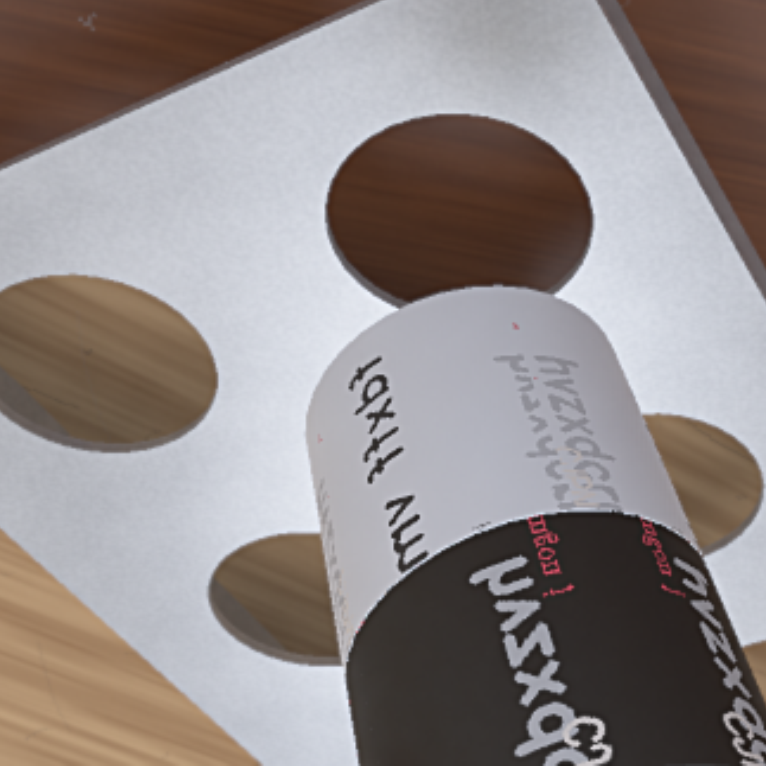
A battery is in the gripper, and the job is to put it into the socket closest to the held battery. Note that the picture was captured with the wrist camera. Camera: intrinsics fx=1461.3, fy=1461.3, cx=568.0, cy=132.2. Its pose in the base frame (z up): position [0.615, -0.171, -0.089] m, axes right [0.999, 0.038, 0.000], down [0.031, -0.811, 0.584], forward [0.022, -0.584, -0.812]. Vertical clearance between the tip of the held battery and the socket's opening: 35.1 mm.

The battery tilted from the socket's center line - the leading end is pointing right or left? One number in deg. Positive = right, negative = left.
-14.8
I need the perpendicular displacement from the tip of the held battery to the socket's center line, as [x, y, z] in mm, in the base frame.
[-2.8, -4.1, 0.0]
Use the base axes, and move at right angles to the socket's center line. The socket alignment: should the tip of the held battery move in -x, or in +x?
-x
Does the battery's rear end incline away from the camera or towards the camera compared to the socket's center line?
Towards
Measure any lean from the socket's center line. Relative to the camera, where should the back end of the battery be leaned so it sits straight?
Away from the camera
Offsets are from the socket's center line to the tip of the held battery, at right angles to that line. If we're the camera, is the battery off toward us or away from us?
toward us
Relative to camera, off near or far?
Near
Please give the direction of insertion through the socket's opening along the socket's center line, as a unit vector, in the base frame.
[0.00, 0.00, -1.00]
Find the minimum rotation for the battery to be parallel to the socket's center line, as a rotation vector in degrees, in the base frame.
[2, -15, 0]
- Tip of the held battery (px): (465, 408)
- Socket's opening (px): (459, 223)
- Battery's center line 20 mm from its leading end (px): (509, 559)
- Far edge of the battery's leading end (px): (457, 519)
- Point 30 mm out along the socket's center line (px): (442, 400)
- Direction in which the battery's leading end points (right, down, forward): [-0.26, -0.55, 0.80]
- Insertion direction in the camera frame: [0.00, -0.58, 0.81]
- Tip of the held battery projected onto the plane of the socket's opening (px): (482, 198)
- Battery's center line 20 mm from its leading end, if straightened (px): (453, 569)
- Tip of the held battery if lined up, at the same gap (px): (439, 435)
